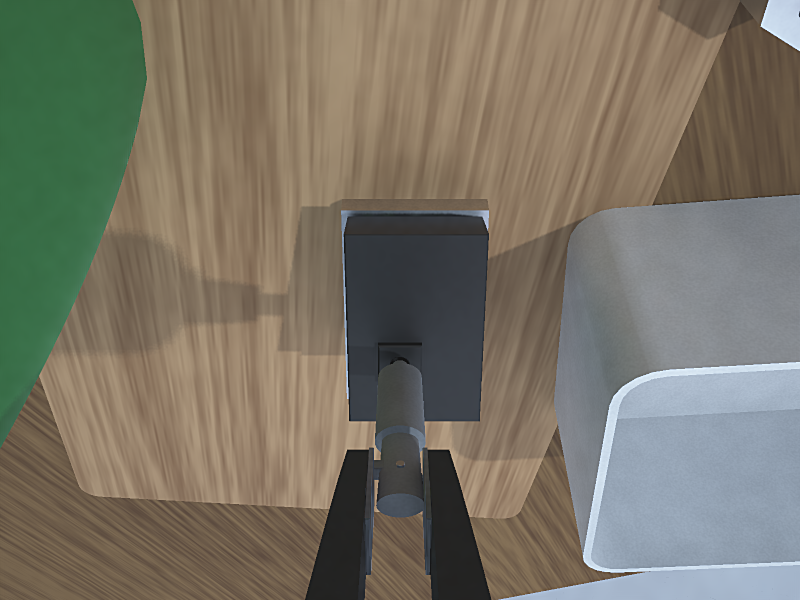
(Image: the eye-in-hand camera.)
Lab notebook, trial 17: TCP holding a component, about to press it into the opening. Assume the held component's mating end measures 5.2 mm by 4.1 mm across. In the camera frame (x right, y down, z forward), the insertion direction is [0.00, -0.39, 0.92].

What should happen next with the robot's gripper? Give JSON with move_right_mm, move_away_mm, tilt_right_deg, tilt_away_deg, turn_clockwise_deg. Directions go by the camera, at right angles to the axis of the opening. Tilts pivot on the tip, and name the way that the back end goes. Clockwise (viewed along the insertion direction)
{"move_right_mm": 0.0, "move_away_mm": 0.0, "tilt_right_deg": 0, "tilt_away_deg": 0, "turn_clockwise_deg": 0}
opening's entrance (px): (399, 365)
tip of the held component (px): (399, 367)
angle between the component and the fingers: 0 degrees
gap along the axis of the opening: 1 mm
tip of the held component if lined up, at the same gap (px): (399, 367)
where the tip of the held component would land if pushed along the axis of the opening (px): (399, 365)
